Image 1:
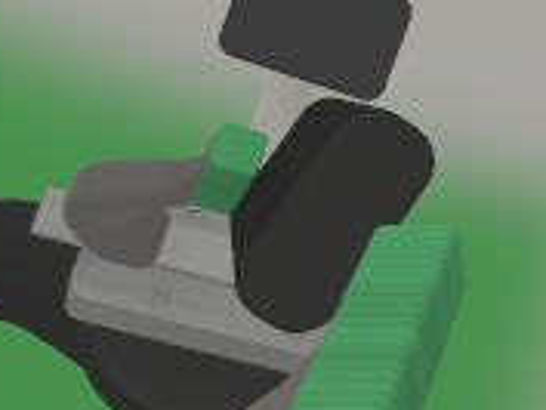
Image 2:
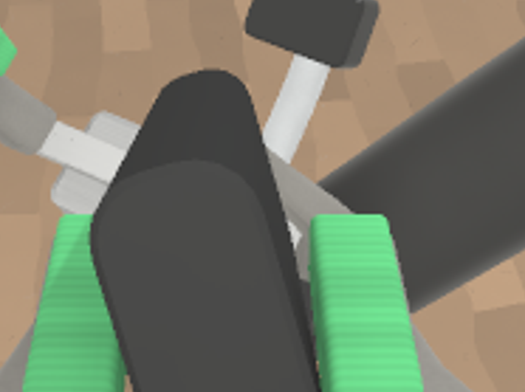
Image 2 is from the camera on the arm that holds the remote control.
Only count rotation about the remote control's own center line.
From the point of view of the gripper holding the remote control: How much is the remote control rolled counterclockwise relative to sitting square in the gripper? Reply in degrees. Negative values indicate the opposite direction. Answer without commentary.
+16.3

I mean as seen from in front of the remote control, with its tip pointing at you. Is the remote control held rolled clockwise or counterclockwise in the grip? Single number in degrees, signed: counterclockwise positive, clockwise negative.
-16.3
